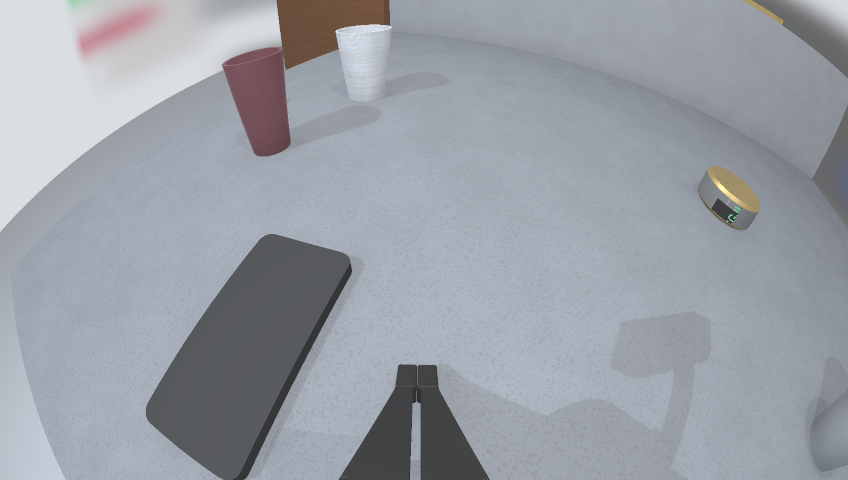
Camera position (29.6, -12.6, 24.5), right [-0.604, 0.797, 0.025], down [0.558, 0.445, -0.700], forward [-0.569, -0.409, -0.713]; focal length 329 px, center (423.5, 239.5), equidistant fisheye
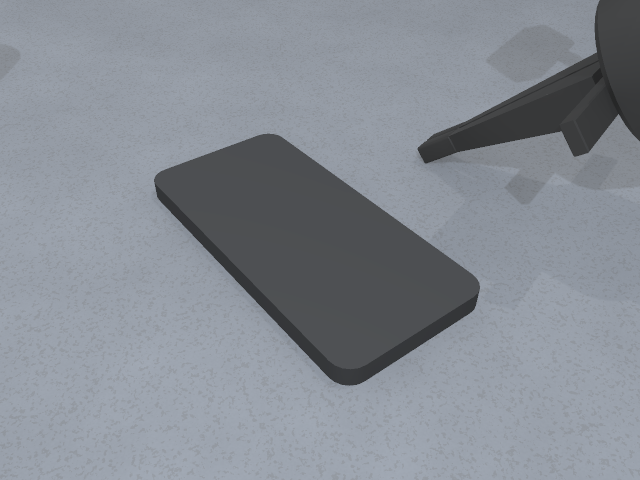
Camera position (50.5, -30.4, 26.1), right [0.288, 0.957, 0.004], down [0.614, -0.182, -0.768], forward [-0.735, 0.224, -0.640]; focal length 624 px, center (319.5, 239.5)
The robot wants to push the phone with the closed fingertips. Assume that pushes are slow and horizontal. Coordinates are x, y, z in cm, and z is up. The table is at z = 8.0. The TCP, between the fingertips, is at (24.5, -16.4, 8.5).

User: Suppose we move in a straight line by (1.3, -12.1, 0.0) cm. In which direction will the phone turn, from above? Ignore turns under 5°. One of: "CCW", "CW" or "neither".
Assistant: CCW
